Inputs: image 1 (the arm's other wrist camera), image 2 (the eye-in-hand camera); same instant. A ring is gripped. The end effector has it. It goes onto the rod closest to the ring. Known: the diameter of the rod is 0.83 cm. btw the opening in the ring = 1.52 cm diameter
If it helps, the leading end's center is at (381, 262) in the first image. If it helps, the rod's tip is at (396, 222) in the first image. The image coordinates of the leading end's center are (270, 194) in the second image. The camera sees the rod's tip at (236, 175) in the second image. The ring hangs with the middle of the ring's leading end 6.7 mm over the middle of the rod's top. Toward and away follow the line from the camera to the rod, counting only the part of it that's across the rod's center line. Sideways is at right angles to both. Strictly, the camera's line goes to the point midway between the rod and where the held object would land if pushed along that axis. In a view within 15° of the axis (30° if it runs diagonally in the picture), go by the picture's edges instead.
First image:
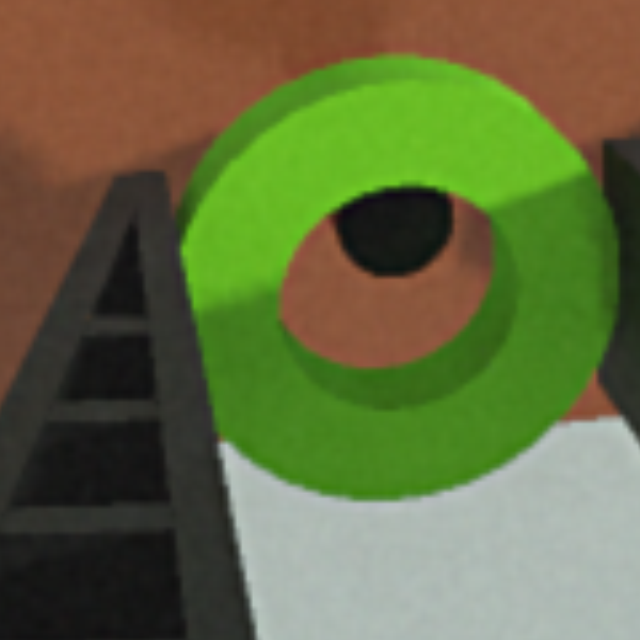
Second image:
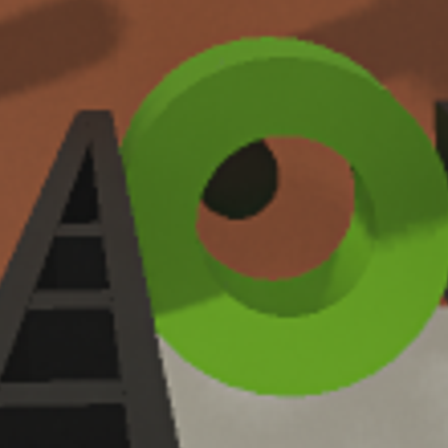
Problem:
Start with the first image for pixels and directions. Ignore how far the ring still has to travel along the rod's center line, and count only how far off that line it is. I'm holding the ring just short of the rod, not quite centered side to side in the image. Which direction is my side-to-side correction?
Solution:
Rightward.
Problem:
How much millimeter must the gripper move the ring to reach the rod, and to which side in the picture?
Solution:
2 mm to the right
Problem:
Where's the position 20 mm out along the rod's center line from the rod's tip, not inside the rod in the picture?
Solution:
(452, 322)
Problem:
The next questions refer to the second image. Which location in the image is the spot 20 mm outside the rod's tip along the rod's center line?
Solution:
(274, 262)
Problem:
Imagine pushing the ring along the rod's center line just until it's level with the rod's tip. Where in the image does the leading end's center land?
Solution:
(257, 169)
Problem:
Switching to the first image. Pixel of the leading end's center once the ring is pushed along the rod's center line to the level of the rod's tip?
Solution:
(366, 231)
